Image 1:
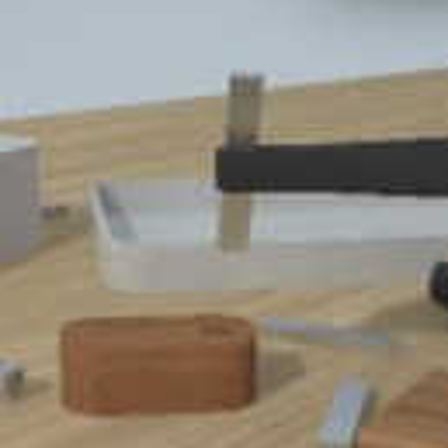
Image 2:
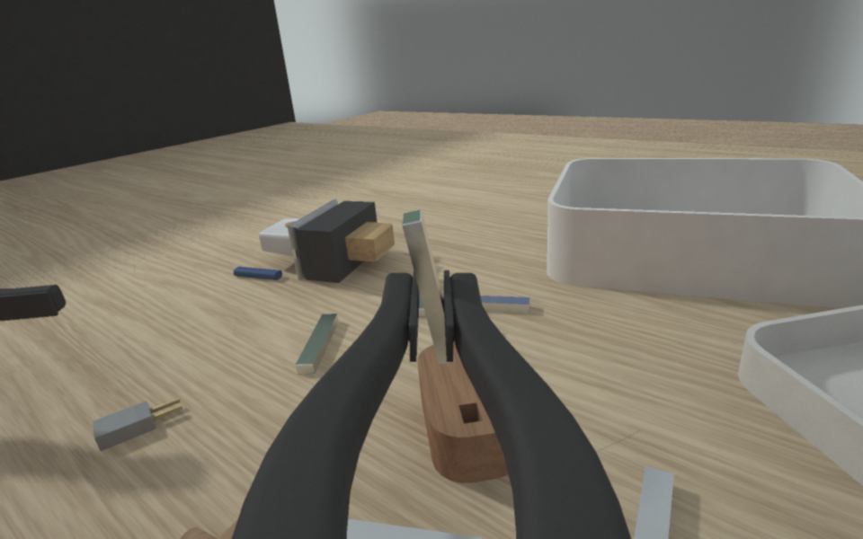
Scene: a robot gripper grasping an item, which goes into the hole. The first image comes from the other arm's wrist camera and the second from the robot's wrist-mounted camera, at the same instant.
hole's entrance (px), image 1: (218, 331)
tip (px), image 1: (232, 248)
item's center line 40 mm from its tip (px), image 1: (245, 86)
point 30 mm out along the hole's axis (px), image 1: (219, 218)
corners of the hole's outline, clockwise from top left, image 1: (200, 328), (233, 327), (236, 333), (203, 334)
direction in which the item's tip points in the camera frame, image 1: [-0.06, 0.86, 0.50]
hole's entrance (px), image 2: (470, 412)
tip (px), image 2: (446, 355)
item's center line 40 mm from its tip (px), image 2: (414, 227)
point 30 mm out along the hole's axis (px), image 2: (465, 328)
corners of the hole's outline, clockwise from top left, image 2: (458, 405), (476, 402), (482, 420), (463, 423)
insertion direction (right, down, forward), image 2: [0.08, 0.91, 0.41]
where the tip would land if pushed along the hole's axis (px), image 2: (452, 421)
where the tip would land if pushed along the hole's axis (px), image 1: (231, 337)
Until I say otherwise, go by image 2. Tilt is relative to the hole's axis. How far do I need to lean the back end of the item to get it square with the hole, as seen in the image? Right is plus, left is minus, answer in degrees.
8°
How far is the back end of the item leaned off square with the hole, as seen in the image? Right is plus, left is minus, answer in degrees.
-8°
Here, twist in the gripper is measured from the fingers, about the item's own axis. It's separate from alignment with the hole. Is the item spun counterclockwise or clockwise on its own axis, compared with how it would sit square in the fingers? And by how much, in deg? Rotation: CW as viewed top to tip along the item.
counterclockwise, 1 degree
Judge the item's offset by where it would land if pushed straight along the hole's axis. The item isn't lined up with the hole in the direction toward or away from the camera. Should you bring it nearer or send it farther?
Farther
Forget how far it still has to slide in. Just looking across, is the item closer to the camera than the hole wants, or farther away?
closer
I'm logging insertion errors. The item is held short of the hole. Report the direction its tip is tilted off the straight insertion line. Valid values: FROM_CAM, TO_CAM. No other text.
FROM_CAM
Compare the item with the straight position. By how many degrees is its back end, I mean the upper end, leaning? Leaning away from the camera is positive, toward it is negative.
-4°
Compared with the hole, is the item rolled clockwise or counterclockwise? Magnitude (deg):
clockwise, 8 degrees
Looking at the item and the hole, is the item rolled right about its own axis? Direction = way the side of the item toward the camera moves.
no
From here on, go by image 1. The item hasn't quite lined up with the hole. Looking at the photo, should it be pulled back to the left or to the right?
It should be pulled back to the left.
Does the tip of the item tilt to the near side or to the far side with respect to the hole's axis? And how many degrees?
far side, 8 degrees
